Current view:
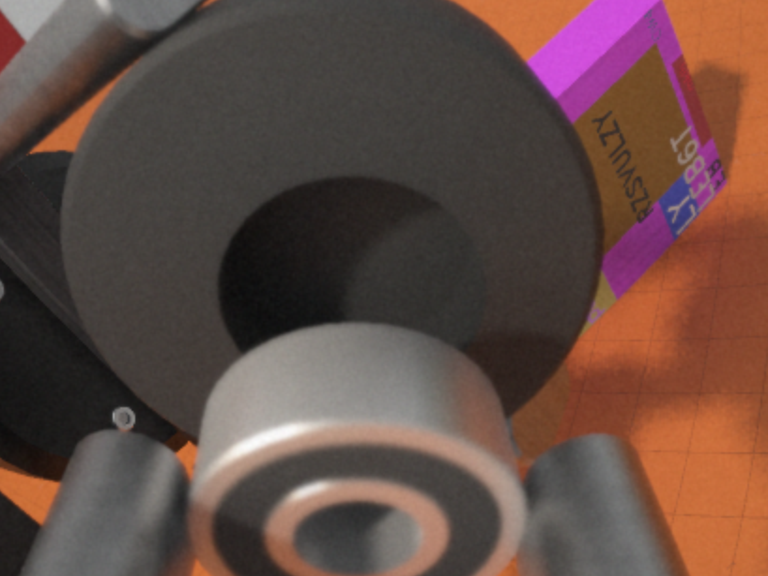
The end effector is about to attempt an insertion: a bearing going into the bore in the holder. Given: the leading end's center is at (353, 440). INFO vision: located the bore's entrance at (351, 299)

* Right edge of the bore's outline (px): (486, 299)
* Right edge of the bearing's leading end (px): (501, 435)
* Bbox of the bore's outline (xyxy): [218, 176, 486, 403]
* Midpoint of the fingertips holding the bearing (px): (356, 510)
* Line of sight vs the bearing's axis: 44°
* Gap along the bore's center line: 14.9 mm
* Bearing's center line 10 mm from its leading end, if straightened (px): (352, 513)
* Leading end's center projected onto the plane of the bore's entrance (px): (354, 354)
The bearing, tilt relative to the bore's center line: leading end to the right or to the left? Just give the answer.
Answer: Left
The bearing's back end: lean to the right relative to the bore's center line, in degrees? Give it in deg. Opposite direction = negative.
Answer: 2
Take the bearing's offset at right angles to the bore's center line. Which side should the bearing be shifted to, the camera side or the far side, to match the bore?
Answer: The camera side, 7.5 mm.
